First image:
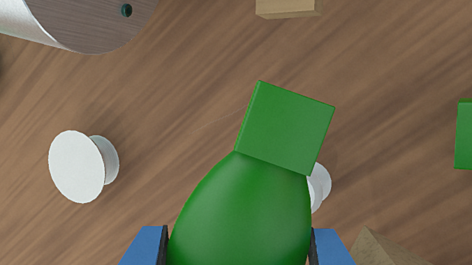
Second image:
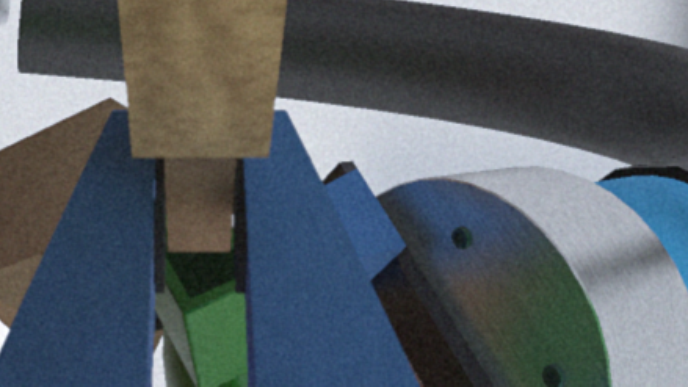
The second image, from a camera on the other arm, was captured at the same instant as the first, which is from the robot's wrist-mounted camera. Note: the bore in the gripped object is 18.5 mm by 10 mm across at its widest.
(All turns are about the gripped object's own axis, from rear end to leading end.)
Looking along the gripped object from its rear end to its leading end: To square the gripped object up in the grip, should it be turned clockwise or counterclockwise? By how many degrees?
0°
